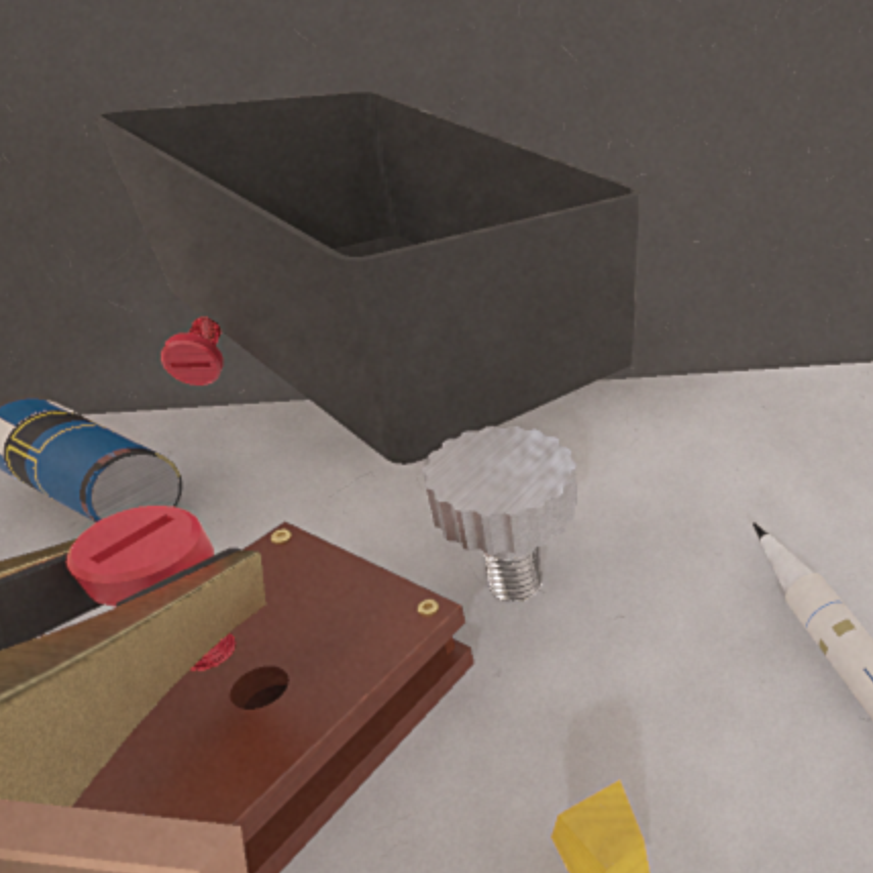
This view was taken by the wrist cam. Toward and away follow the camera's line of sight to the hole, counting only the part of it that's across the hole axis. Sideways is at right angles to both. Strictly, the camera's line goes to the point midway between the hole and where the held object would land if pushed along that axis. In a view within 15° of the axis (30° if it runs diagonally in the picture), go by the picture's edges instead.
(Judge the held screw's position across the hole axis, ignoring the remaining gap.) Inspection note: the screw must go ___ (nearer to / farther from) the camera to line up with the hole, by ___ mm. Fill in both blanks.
Nearer to, 4 mm

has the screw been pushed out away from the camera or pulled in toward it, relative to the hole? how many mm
pushed out away from the camera, 4 mm

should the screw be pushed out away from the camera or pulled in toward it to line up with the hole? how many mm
pulled in toward the camera, 4 mm

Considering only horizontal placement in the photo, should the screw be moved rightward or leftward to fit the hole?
It should be moved rightward.

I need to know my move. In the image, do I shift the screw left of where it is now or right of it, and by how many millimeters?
Right of it, 4 mm
